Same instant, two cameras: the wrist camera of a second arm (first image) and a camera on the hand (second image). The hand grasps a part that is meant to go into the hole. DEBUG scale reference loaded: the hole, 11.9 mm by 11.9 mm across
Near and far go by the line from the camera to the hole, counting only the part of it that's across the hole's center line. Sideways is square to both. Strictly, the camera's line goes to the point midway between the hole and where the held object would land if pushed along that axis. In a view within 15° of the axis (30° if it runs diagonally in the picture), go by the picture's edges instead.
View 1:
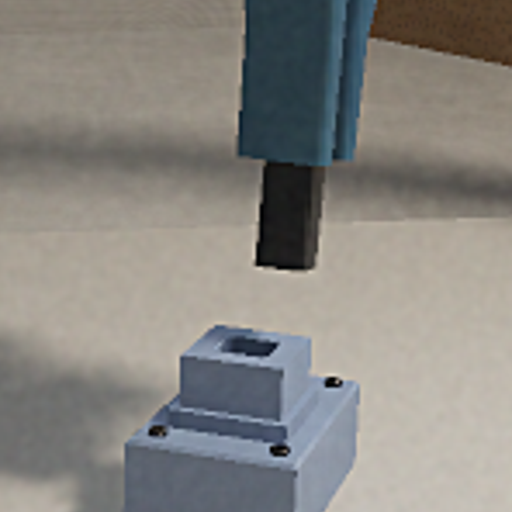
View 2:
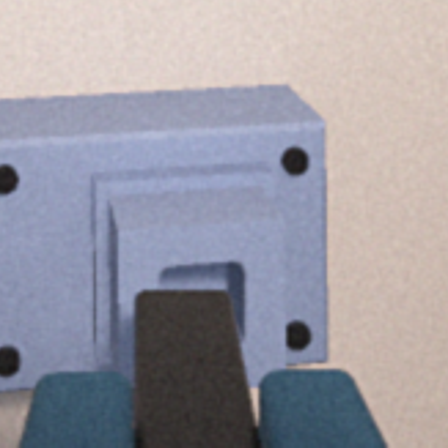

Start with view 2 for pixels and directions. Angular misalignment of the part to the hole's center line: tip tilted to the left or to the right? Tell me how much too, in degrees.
7 degrees right
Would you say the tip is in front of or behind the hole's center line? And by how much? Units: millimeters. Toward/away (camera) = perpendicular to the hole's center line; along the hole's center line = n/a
7.8 mm in front
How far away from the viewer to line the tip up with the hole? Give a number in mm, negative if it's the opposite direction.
+7.8
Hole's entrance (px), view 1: [248, 346]
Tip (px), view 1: [285, 266]
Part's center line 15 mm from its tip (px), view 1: [292, 199]
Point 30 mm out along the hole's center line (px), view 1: [253, 215]
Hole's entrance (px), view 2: [203, 308]
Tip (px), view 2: [183, 338]
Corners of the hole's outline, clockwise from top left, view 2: [159, 269], [244, 262], [245, 348], [160, 355]
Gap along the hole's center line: 17.7 mm
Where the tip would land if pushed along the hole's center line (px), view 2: [159, 268]
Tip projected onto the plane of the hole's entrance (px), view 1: [282, 341]
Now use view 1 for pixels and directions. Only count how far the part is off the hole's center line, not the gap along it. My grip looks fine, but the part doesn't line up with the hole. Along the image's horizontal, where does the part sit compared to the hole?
To the right of it.
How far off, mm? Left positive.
-7.6 mm
